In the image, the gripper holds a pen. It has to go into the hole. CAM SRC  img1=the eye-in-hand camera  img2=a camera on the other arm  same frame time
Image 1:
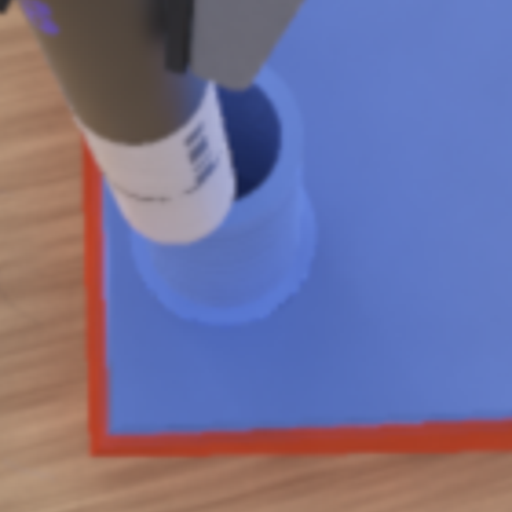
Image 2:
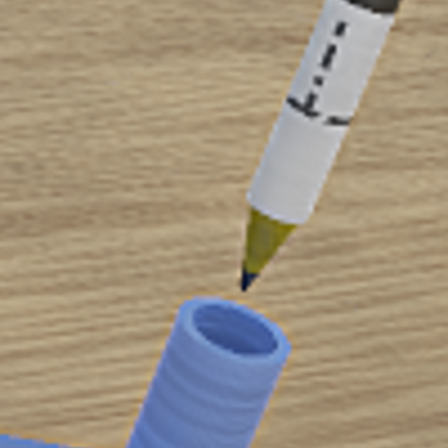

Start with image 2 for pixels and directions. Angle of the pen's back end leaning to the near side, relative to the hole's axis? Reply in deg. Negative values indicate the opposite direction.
-2.2
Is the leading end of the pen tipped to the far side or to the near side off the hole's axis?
near side
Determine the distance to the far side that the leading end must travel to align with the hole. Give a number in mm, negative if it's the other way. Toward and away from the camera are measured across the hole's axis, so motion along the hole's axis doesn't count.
-9.8
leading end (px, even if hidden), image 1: [187, 221]
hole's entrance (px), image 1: [210, 136]
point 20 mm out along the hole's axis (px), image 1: [202, 77]
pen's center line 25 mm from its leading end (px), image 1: [167, 163]
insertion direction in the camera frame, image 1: [0.09, 0.18, 0.98]
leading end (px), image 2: [242, 289]
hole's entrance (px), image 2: [234, 330]
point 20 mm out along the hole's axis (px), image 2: [277, 226]
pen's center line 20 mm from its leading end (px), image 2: [286, 185]
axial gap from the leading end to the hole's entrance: 2.7 mm
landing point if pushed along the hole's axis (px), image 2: [237, 302]
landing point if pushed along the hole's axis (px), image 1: [189, 228]
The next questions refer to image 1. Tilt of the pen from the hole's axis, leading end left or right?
right
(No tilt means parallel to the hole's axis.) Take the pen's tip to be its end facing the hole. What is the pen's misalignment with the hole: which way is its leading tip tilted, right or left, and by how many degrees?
Right, 1.6 degrees
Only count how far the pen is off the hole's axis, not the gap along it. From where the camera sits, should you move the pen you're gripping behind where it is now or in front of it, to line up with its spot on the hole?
Behind
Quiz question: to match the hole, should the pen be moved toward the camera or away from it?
Away from it
